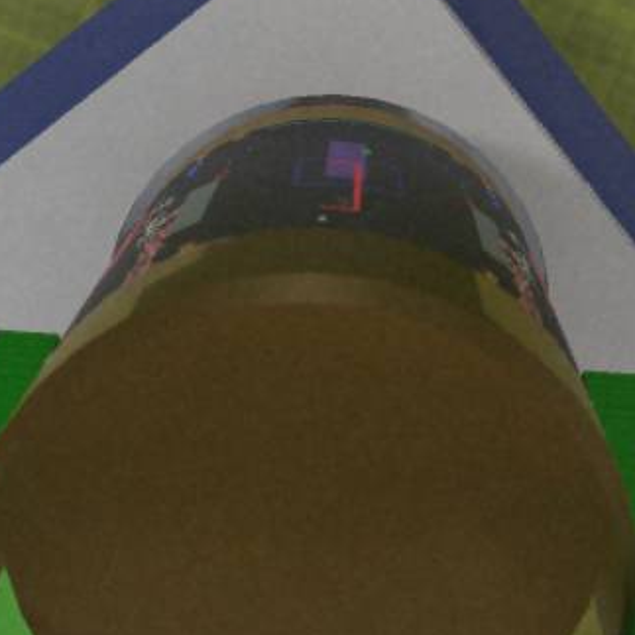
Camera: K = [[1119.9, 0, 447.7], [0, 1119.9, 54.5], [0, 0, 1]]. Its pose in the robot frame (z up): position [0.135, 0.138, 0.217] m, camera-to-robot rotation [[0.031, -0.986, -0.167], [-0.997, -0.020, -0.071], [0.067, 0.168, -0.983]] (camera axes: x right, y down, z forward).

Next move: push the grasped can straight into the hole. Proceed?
Yes. It's lined up and straight, so push it straight in.
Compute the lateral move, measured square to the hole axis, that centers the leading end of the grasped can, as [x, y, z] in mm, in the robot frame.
[-1.9, 0.2, 0.0]
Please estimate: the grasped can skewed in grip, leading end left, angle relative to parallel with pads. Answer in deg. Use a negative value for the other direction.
0
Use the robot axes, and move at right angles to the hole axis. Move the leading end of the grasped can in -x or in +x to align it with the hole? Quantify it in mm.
1.9 mm -x
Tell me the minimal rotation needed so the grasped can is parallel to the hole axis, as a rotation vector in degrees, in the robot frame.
[0, 0, 0]
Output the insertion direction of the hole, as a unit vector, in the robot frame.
[0.00, 0.00, -1.00]
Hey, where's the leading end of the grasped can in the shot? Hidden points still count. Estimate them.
[331, 299]
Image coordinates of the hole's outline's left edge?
[106, 294]
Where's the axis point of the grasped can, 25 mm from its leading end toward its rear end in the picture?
[325, 368]
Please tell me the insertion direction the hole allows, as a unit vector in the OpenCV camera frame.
[-0.07, -0.17, 0.98]
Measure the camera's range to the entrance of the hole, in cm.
18.7 cm
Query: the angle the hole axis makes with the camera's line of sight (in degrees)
23
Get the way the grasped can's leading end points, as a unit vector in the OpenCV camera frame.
[-0.07, -0.17, 0.98]
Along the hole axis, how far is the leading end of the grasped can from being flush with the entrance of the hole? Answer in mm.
0.2 mm
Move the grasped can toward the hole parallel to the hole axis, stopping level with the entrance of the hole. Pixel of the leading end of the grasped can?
[331, 299]
